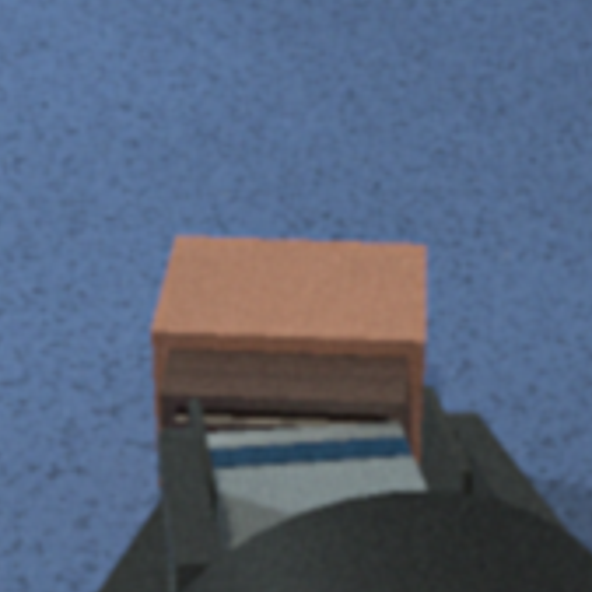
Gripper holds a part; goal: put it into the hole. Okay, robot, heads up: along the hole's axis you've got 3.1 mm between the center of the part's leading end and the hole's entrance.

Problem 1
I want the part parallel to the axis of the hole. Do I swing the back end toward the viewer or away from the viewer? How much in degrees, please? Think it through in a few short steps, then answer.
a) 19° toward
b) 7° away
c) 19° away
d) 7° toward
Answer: Leading end at [296, 431]
10 mm back along its center line: [306, 465]
If it were straight, that would be at [291, 473]
The difference has a component of 8.1 px toward the viewer
At about 6.05 px/mm, that's 8.1 / 6.05 = 1.3 mm
Its back end leans asin(1.3 / 10) = 7° that way, so its leading end points away from the viewer
Answer: b
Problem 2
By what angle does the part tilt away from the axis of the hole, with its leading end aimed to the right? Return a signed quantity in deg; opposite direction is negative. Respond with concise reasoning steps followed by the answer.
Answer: Leading end at [296, 431]
10 mm back along its center line: [306, 465]
If it were straight, that would be at [291, 473]
The difference has a component of 14.1 px to the right
At about 7.43 px/mm, that's 14.1 / 7.43 = 1.9 mm
Its back end leans asin(1.9 / 10) = 11° that way, so its leading end points to the left
Answer: -11
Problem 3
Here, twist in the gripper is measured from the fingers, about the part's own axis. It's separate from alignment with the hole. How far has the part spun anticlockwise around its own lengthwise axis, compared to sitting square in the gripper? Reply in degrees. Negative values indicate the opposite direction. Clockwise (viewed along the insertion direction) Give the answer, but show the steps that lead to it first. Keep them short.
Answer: Across its leading end, its midline runs from [195, 437] to [395, 424]
Square in the fingers, that would run from [195, 437] to [395, 424]
So it's rolled about 0°
Answer: 0
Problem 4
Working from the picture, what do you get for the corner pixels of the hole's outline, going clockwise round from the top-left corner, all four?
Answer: [176, 408], [388, 416], [388, 426], [177, 418]
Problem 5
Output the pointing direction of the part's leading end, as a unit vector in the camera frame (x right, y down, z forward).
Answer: [-0.17, -0.42, 0.89]
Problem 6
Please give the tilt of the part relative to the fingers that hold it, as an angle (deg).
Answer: 0°
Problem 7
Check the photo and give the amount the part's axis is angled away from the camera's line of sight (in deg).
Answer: 29°
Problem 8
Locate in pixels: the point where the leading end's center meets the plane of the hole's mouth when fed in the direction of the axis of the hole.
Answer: [297, 418]
